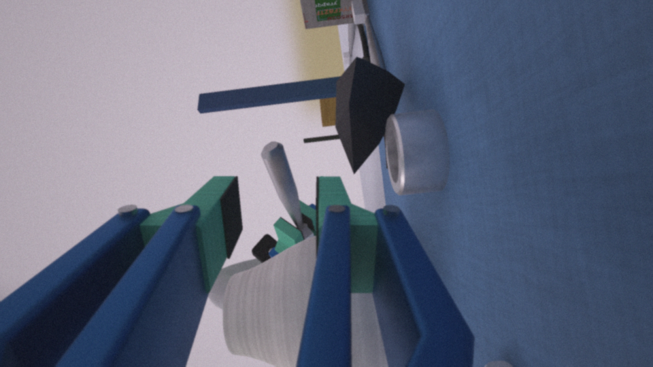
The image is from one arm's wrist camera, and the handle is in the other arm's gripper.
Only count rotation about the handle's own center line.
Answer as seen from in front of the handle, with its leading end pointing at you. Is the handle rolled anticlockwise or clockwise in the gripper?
clockwise
